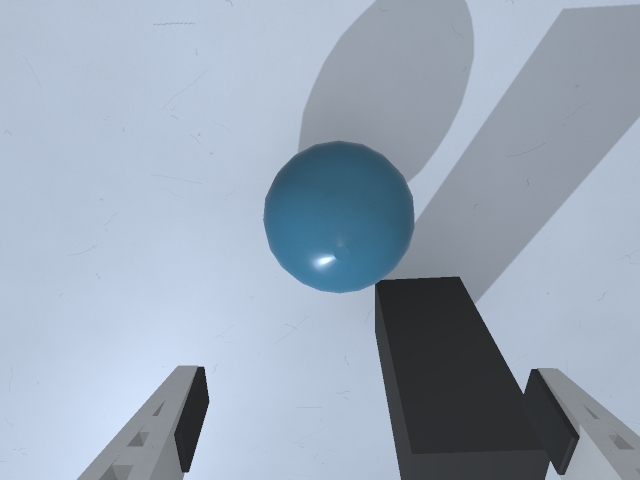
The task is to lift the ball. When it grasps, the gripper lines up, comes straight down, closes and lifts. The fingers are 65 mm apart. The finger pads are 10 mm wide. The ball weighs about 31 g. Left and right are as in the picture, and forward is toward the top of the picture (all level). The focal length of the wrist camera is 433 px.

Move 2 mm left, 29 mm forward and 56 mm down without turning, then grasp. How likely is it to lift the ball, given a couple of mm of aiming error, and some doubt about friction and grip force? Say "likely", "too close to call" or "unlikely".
too close to call

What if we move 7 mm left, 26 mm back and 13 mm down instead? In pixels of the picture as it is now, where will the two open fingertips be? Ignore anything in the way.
(204, 421) and (457, 422)

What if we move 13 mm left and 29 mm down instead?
(184, 302) and (431, 304)

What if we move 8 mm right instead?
(248, 383) and (565, 386)
